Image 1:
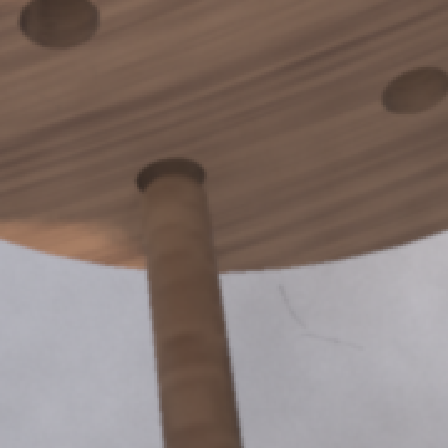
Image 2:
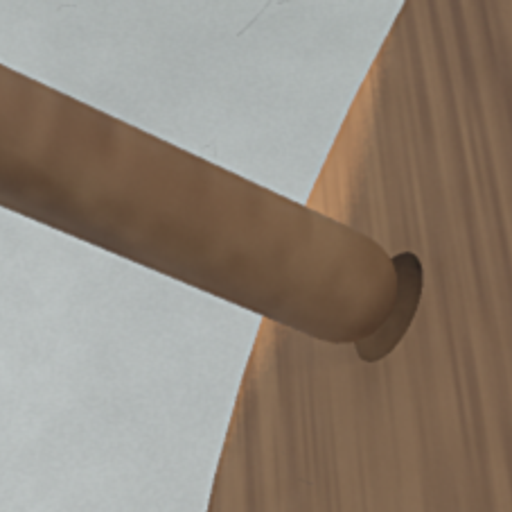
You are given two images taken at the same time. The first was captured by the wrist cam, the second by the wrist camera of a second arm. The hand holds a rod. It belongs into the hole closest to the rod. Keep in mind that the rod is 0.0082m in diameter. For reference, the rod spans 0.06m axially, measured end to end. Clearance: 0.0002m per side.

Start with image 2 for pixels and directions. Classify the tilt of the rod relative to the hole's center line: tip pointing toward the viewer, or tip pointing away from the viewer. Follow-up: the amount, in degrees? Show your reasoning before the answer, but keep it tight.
Tip at (385, 306)
30 mm back along its center line: (7, 138)
If it were straight, that would be at (7, 135)
The difference has a component of 0.9 px toward the viewer
At about 3.68 px/mm, that's 0.9 / 3.68 = 0.2 mm
Its rear end leans asin(0.2 / 30) = 0° that way
=> 0°
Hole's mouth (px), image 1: (170, 179)
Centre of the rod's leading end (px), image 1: (170, 180)
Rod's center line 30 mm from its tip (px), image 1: (197, 393)
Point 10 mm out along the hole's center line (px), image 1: (178, 244)
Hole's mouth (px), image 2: (387, 306)
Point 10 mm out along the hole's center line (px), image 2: (273, 255)
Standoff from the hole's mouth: 0.2 mm
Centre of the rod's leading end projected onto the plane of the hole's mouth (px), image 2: (387, 307)
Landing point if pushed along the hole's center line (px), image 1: (170, 179)
